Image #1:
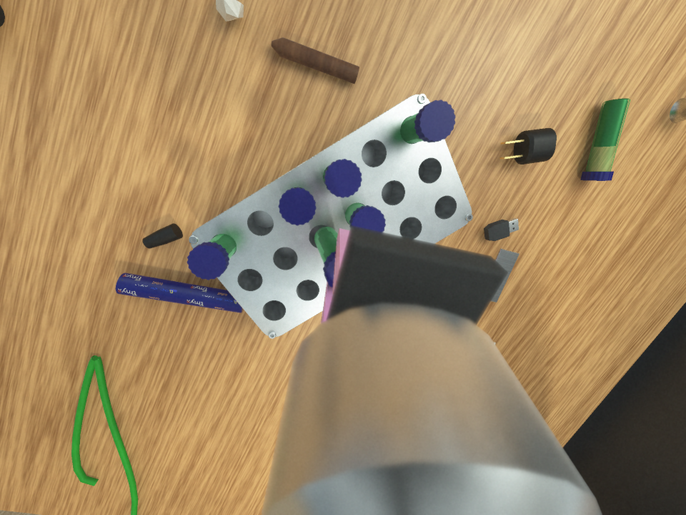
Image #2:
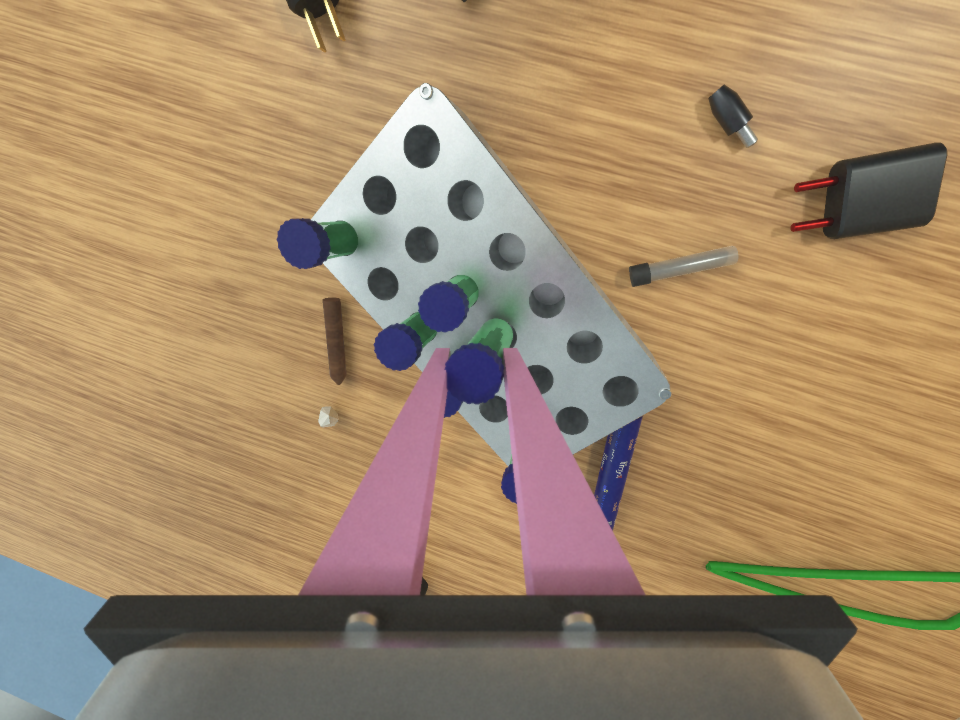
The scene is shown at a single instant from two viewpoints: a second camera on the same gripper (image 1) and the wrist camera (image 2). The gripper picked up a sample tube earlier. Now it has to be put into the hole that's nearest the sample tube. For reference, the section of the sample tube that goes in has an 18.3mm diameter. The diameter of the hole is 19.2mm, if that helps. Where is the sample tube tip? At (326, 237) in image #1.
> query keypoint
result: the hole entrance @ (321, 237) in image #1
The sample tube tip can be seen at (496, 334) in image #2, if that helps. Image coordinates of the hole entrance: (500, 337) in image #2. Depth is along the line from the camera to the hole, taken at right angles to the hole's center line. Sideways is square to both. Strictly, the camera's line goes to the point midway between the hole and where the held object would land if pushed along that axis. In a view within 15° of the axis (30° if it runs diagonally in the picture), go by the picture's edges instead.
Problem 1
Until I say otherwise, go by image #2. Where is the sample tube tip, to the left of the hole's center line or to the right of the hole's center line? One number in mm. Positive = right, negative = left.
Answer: -2.5
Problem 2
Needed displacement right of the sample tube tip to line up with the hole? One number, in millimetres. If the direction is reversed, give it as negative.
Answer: 2.5
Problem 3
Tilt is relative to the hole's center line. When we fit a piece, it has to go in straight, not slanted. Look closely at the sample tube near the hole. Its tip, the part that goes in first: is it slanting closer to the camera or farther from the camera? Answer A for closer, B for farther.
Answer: B
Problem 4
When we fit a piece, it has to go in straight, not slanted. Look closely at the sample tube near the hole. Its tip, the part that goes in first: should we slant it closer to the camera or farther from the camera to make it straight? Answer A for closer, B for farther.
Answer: A
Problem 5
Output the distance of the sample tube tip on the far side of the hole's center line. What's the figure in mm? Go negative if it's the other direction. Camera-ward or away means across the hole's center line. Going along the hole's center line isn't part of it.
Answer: -2.5
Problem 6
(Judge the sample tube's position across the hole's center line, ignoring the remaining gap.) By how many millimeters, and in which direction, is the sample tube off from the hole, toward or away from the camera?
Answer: 2.5 mm toward the camera
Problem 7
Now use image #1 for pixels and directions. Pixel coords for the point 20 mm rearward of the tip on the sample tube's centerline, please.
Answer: (330, 245)
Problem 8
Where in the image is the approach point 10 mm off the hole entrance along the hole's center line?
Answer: (322, 240)
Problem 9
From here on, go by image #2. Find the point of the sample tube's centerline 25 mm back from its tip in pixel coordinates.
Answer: (489, 346)
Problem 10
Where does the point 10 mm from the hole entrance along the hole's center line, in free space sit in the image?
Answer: (497, 342)
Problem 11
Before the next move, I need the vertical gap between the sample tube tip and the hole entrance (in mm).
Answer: 5.7
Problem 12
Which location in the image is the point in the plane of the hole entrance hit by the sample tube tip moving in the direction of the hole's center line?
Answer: (498, 331)
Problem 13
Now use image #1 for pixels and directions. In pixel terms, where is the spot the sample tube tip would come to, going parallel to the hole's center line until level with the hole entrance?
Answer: (325, 236)
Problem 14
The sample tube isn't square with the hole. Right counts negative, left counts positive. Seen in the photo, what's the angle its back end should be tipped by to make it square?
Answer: 4°
